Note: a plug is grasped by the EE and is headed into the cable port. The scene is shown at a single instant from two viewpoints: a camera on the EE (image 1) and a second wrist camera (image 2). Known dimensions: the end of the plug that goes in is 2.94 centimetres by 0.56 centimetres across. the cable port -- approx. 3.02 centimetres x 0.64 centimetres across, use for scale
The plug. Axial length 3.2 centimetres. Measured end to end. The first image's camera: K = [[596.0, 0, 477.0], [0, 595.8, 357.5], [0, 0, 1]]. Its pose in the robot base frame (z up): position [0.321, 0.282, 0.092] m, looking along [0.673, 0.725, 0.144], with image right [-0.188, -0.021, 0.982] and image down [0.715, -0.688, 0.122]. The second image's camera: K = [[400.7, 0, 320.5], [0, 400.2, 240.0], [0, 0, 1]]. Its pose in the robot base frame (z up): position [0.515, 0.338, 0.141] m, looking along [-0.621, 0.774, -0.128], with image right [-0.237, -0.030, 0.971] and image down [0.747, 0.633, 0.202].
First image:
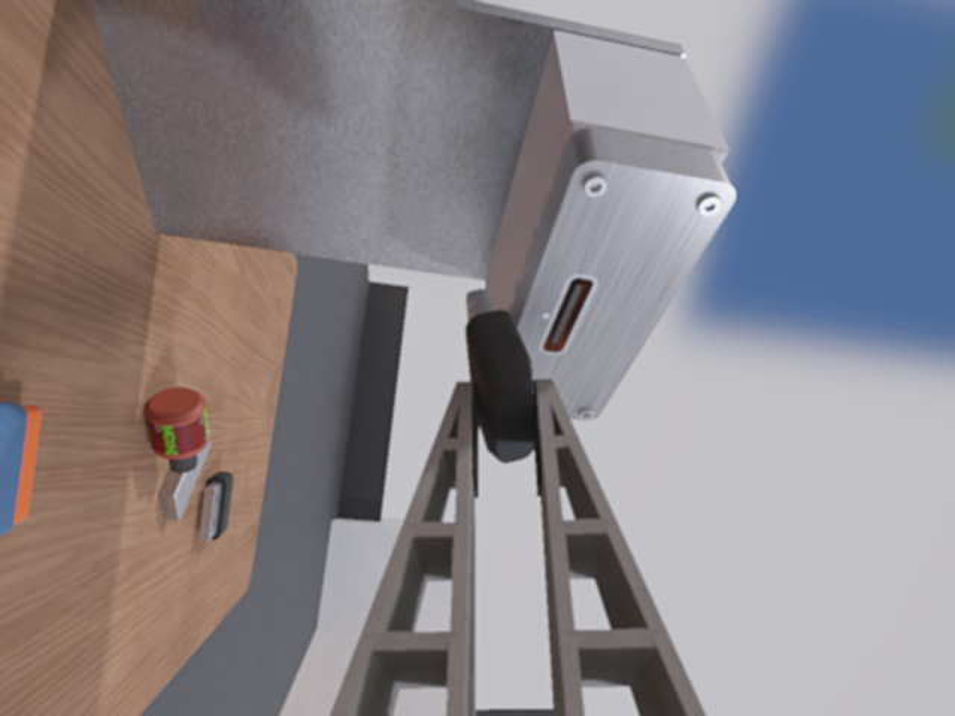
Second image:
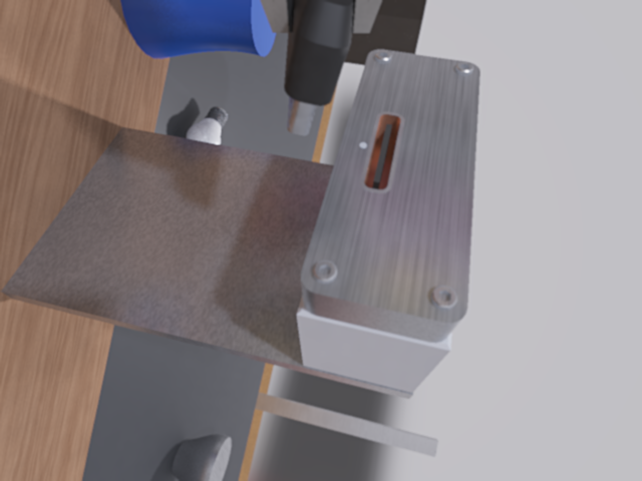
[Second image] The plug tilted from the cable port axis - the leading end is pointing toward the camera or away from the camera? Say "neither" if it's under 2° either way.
Toward
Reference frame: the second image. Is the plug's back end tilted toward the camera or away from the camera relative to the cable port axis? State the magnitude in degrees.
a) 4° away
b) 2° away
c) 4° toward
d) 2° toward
a
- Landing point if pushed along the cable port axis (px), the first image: (479, 301)
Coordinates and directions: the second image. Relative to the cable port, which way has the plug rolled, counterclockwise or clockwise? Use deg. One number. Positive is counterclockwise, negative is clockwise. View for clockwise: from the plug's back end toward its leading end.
14
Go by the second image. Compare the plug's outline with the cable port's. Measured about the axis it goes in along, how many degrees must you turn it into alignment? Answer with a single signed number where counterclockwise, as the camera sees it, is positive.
-14 degrees
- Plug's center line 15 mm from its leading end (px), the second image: (312, 47)
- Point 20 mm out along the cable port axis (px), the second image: (394, 90)
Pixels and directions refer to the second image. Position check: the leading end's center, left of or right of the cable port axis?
Left
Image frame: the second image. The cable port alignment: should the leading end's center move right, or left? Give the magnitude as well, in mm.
Right, 24.4 mm
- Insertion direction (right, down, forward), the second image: [0.00, 0.54, 0.84]
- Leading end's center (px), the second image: (299, 99)
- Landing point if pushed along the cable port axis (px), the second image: (300, 131)
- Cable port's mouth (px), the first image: (566, 317)
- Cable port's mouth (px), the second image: (383, 149)
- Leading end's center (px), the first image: (479, 332)
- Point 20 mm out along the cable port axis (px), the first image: (573, 374)
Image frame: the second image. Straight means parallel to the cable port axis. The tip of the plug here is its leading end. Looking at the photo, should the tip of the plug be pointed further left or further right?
It should be pointed further right.
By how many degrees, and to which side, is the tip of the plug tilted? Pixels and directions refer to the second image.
14° to the left
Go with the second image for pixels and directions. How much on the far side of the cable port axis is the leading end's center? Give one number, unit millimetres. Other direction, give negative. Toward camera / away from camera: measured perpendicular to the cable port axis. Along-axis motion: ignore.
5.9
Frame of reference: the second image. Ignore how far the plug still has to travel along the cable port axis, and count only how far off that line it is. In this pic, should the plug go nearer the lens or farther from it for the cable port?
Nearer
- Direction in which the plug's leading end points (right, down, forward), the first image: [-0.25, -0.70, 0.67]
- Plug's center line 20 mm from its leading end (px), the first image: (500, 389)
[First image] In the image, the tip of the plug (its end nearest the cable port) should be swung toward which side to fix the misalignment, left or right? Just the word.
right
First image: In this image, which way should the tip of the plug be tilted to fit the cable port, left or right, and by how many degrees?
Right, 15 degrees
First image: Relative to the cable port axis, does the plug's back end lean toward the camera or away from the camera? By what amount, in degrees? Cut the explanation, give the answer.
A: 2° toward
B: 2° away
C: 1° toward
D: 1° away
A
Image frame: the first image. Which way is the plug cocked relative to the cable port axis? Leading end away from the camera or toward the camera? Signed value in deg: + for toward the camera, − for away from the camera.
-2
